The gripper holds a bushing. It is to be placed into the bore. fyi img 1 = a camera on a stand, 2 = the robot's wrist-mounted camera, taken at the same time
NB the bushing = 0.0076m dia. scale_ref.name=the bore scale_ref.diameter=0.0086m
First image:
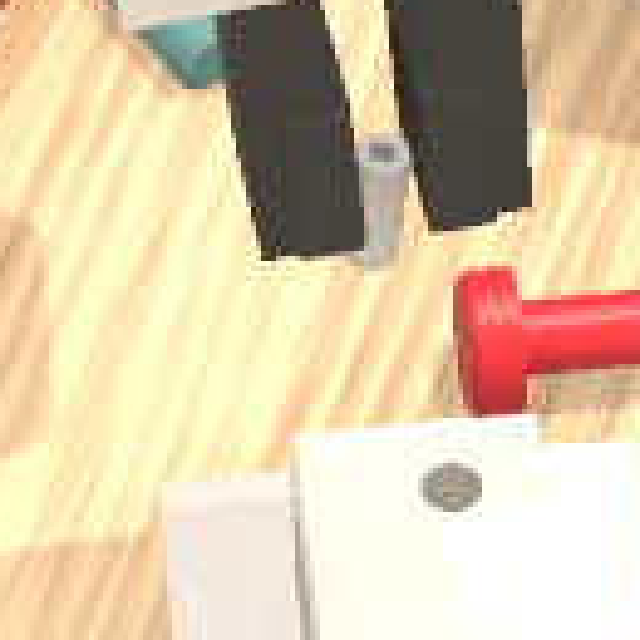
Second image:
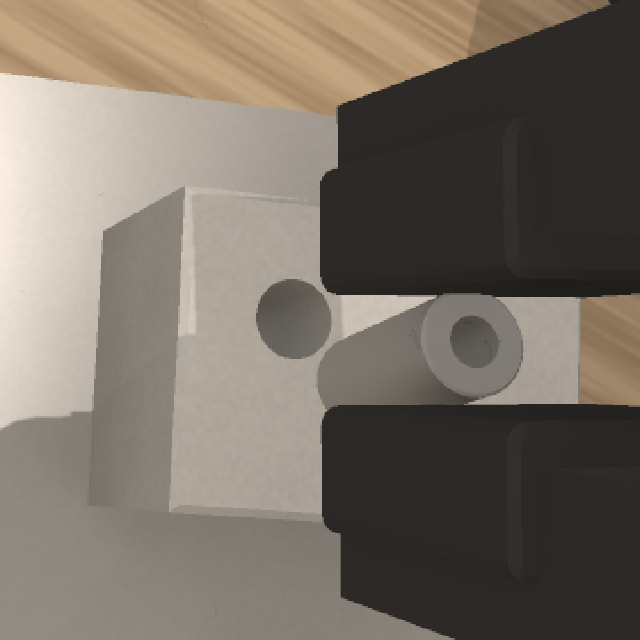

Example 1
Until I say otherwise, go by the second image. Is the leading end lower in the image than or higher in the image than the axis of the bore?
lower
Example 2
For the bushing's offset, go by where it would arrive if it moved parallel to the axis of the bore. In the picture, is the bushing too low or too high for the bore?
It's too low in the picture.
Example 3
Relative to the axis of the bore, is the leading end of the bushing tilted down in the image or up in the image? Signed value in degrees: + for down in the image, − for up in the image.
6
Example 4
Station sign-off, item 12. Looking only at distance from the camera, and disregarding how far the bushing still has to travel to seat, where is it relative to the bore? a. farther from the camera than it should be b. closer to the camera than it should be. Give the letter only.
b
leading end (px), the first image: (369, 250)
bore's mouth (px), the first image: (452, 487)
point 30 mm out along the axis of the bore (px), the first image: (454, 340)
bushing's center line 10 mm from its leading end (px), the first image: (377, 194)
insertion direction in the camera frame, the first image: [-0.02, 0.62, 0.79]
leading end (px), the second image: (361, 383)
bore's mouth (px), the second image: (293, 319)
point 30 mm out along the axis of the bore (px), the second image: (436, 284)
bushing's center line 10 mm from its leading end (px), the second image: (423, 360)
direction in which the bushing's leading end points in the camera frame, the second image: [-0.22, 0.22, 0.95]
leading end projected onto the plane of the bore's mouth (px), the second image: (198, 403)
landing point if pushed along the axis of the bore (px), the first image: (372, 436)
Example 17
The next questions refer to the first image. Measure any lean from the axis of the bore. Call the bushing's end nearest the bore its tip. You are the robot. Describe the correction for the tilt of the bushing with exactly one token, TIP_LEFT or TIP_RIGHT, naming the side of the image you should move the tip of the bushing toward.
TIP_RIGHT
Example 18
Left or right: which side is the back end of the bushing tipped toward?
Right
